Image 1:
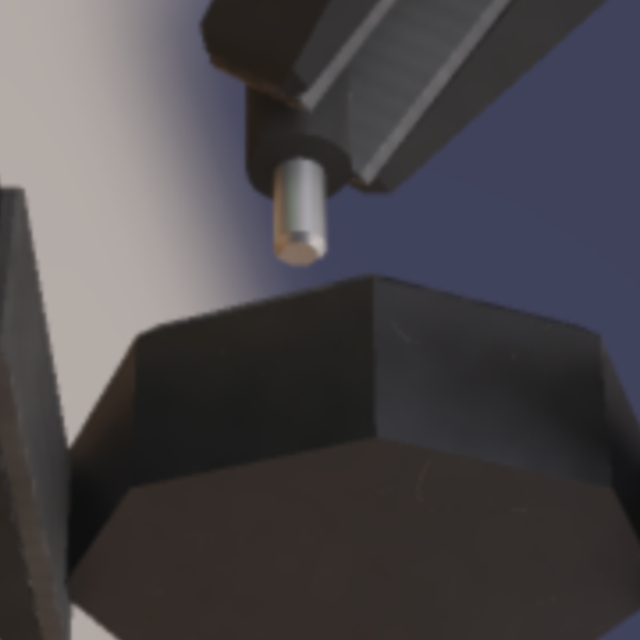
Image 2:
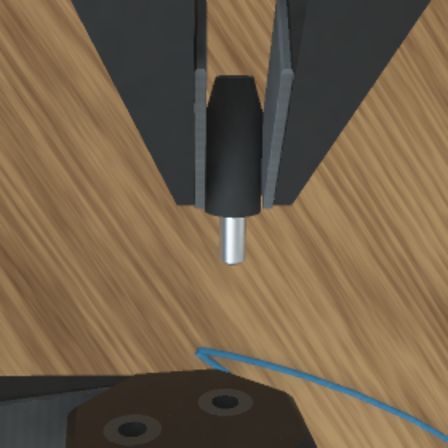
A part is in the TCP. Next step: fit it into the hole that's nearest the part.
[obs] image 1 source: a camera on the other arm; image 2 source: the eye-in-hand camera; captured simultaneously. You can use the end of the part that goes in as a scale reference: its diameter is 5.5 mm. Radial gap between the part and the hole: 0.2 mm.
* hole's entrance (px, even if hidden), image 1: [326, 490]
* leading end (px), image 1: [299, 254]
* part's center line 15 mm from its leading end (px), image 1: [298, 140]
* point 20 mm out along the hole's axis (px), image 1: [324, 314]
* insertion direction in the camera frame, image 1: [0.00, 0.92, -0.39]
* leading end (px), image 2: [232, 262]
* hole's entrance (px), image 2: [225, 402]
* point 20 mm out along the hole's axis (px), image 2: [224, 313]
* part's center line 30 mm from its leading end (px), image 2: [234, 115]
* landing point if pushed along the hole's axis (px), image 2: [232, 393]
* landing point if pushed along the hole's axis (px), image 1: [300, 506]
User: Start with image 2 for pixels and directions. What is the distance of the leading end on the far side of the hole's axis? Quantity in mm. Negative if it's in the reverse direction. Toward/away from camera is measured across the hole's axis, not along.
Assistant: 4
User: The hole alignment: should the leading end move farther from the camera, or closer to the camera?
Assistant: closer
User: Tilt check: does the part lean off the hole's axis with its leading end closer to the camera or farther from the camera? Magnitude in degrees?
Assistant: closer, 1°
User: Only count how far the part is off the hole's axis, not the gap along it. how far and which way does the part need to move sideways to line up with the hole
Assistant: 1 mm left
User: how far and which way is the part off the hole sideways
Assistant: 1 mm right
